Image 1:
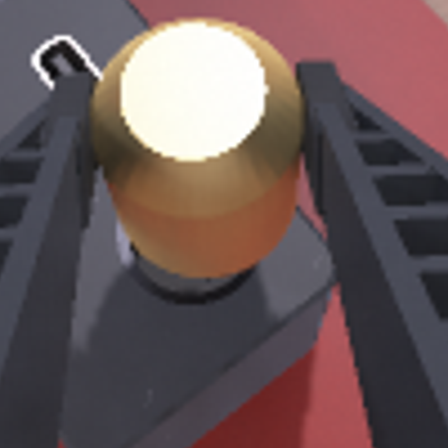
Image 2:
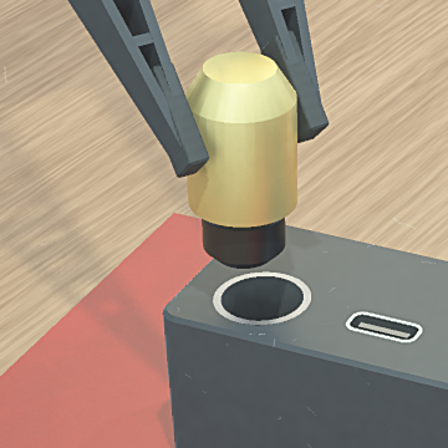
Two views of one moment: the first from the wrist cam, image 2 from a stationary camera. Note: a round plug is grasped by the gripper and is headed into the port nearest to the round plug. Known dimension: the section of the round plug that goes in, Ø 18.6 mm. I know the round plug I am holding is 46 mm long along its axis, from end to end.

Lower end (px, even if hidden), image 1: x=210, y=219
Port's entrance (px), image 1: x=191, y=230
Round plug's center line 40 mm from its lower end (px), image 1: x=195, y=111
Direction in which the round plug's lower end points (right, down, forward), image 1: [0.03, 0.46, 0.89]
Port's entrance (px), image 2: x=262, y=298
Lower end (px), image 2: x=244, y=254
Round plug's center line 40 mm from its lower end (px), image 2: x=240, y=93
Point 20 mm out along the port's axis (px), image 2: x=257, y=222
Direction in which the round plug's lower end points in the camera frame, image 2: [-0.04, 0.83, 0.56]
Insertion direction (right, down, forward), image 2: [-0.01, 0.82, 0.57]
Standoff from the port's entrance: 12 mm
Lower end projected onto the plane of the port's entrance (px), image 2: x=247, y=297
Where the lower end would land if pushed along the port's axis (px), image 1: x=211, y=242
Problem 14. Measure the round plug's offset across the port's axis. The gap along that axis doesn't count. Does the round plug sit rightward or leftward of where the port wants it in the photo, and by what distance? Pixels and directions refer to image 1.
Rightward, 3 mm
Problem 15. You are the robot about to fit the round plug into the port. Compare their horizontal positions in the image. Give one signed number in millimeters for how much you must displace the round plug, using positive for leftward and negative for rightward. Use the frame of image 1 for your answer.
+3 mm
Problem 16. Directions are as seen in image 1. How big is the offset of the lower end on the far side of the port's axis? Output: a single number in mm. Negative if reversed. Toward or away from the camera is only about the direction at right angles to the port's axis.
-2
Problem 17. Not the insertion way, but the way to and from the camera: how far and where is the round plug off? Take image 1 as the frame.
2 mm too close to the camera
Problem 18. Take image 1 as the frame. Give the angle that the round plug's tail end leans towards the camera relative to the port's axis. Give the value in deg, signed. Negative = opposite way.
-0.5
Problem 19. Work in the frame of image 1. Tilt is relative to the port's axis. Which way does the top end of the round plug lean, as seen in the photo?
Left
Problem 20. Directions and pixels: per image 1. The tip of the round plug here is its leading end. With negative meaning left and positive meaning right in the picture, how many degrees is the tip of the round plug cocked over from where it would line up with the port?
1.9°
